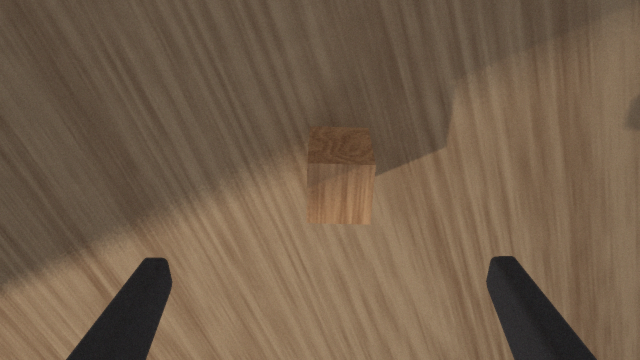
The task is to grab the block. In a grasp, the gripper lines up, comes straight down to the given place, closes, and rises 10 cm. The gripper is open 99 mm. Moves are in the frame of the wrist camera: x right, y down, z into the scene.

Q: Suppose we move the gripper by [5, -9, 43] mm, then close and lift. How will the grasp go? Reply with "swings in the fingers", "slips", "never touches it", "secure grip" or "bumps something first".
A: never touches it

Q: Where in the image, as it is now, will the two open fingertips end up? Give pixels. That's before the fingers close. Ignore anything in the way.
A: [215, 228] and [461, 227]
